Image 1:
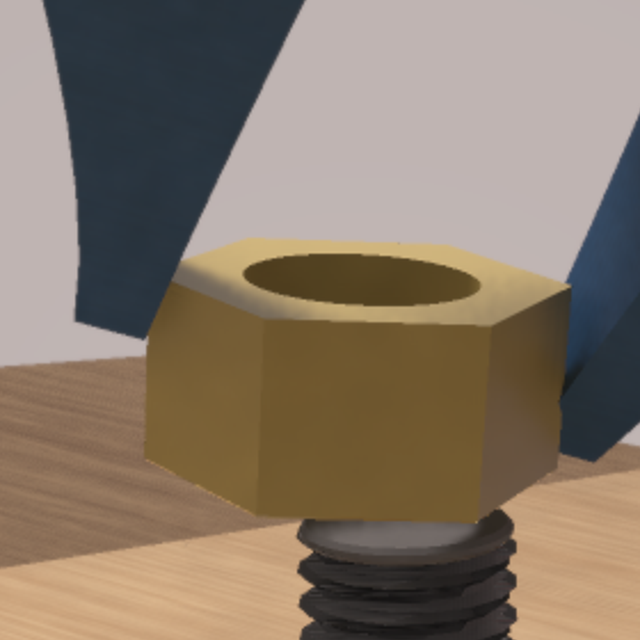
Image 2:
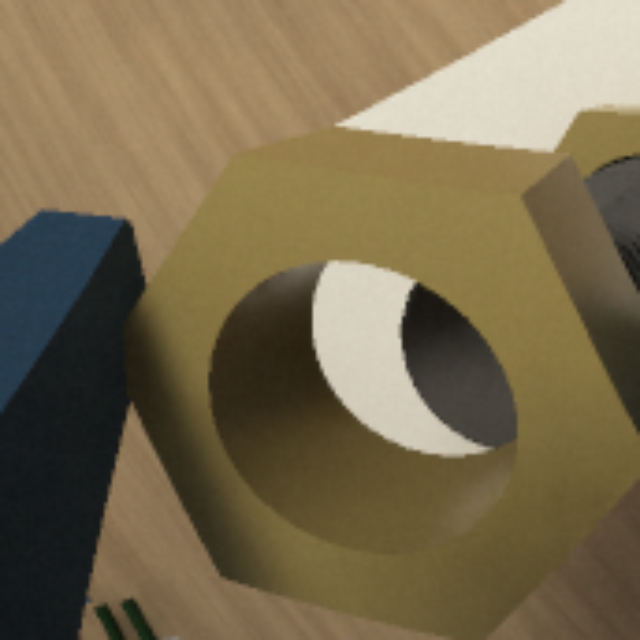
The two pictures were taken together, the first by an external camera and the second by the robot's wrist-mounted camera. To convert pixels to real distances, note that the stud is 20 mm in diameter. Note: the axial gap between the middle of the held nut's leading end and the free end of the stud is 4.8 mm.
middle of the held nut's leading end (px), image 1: (352, 466)
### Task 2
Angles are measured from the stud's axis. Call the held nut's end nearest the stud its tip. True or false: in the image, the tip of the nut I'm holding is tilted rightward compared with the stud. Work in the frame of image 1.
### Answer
False
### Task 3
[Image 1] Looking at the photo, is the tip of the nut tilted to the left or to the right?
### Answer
To the left.
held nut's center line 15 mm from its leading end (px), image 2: (366, 404)
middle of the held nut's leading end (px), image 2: (435, 337)
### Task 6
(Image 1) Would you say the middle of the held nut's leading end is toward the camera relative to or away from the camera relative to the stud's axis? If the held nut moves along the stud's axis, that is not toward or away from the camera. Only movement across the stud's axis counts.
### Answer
away
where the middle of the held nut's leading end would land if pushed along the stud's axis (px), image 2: (457, 323)
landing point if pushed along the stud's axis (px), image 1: (353, 517)
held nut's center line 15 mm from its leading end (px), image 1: (360, 301)
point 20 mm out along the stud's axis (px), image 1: (401, 298)
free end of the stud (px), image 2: (509, 348)
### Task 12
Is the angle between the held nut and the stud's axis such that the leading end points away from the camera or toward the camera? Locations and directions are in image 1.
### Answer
away
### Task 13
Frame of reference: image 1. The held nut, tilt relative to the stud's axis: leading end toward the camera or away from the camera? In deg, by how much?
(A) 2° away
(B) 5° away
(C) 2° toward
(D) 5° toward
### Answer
A
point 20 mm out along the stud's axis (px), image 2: (415, 427)
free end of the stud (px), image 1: (406, 519)
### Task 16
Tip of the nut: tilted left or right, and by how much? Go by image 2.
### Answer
Left by 4°
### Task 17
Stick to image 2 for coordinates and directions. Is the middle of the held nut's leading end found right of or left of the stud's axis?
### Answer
left
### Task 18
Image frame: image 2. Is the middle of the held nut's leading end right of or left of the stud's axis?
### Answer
left
